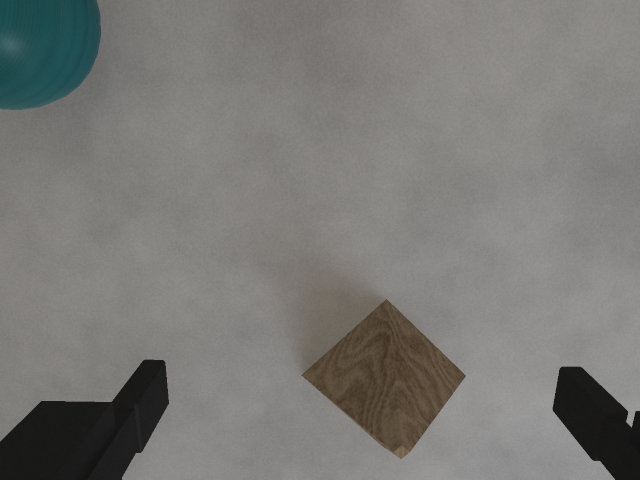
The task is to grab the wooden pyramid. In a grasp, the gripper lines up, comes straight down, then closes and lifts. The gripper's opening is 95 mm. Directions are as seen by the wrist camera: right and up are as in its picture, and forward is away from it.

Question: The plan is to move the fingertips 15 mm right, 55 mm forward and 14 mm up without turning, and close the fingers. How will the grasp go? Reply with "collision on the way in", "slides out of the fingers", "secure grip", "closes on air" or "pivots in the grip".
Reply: closes on air

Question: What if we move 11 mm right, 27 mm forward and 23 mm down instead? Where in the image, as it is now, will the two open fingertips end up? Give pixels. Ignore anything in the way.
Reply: [234, 428] and [543, 433]

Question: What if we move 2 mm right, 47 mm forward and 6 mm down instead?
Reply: [220, 357] and [489, 361]
